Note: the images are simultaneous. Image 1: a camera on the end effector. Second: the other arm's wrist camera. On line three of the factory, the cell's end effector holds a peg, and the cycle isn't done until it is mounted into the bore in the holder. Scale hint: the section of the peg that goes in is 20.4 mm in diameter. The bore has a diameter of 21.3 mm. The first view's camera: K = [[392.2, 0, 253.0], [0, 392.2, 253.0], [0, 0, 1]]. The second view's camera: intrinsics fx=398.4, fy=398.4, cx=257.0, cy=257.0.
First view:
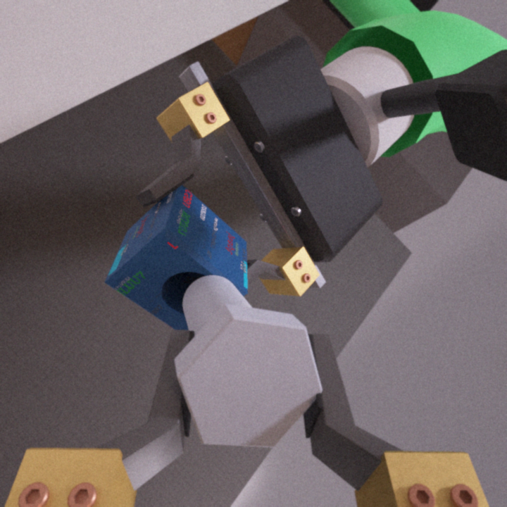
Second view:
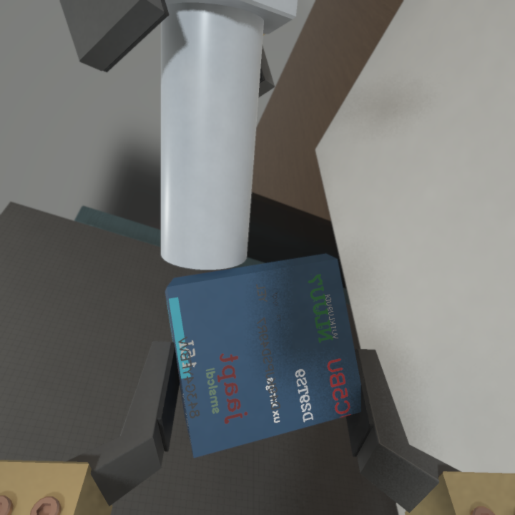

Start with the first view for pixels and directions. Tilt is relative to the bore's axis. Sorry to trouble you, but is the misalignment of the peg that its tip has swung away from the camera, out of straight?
Yes

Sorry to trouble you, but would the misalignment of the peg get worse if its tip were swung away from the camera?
Yes

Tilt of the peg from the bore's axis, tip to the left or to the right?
Left

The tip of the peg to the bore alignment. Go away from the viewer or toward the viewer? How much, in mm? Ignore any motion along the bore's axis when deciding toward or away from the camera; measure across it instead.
1.4 mm away

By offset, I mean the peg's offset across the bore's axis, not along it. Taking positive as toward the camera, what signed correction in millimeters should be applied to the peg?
-1.4 mm

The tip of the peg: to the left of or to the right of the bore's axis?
Right
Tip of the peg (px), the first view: (211, 302)
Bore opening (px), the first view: (190, 294)
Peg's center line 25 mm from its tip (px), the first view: (224, 327)
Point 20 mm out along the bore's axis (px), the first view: (184, 334)
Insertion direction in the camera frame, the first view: [-0.03, -0.57, 0.82]
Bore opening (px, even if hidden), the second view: (225, 272)
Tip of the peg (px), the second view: (204, 254)
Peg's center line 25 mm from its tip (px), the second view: (208, 147)
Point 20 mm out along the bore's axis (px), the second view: (212, 197)
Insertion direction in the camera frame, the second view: [0.17, 0.98, -0.07]
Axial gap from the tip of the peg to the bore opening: 4.8 mm
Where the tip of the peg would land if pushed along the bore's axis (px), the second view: (207, 274)
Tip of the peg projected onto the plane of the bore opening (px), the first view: (212, 294)

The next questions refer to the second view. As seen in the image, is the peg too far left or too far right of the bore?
Too far left

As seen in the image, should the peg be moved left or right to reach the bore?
Right
